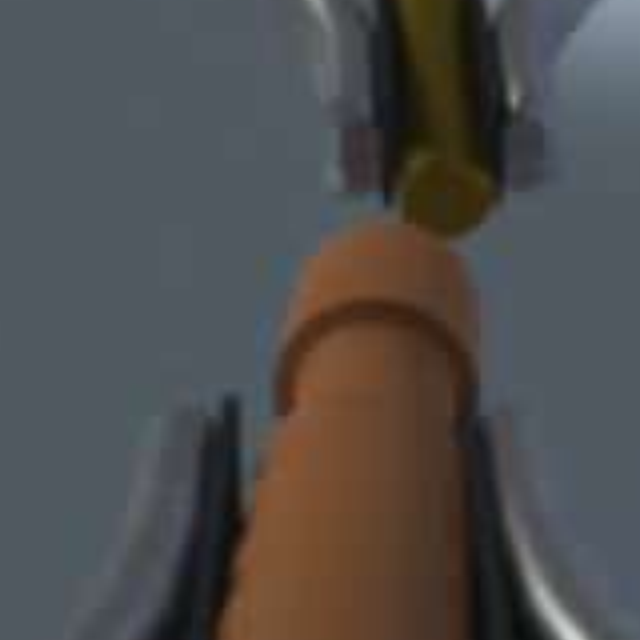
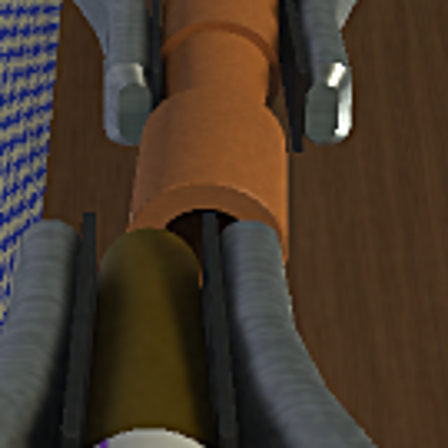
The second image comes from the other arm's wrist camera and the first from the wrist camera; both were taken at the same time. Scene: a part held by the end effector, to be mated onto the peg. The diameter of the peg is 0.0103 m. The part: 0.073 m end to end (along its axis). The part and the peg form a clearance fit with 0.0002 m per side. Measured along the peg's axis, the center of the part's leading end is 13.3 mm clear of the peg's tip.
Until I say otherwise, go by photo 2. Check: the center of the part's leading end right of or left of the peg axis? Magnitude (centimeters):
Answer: Right, 0.62 cm
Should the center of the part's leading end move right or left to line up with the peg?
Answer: Left
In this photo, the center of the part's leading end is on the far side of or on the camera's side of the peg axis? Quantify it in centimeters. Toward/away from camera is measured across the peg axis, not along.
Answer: Far side, 0.28 cm
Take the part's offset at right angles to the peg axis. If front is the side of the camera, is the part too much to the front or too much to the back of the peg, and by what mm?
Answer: Too much to the back, 2.8 mm.
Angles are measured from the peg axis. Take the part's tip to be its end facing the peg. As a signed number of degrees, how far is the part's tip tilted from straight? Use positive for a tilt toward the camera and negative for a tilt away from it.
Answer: -17°
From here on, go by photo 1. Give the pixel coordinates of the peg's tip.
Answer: (445,203)
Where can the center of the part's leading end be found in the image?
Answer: (387,307)
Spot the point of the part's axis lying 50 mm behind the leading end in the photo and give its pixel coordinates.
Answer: (350,590)
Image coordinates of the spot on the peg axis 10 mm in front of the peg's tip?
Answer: (450,264)
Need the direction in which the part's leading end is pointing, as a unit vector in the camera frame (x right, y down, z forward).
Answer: [0.07, -0.22, 0.97]
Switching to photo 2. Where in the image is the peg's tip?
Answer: (149,273)
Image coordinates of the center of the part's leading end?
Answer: (206,248)
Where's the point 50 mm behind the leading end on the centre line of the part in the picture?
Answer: (220,24)
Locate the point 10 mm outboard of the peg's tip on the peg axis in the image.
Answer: (149,237)
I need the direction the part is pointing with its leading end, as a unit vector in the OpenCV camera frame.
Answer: [-0.08, 0.42, -0.90]
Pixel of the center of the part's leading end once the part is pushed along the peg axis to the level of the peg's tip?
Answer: (211,297)
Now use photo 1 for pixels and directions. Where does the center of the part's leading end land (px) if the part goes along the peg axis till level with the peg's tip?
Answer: (383,223)
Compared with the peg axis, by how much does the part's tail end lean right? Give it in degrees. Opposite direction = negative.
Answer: -3
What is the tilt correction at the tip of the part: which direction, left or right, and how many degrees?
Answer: Left, 3°
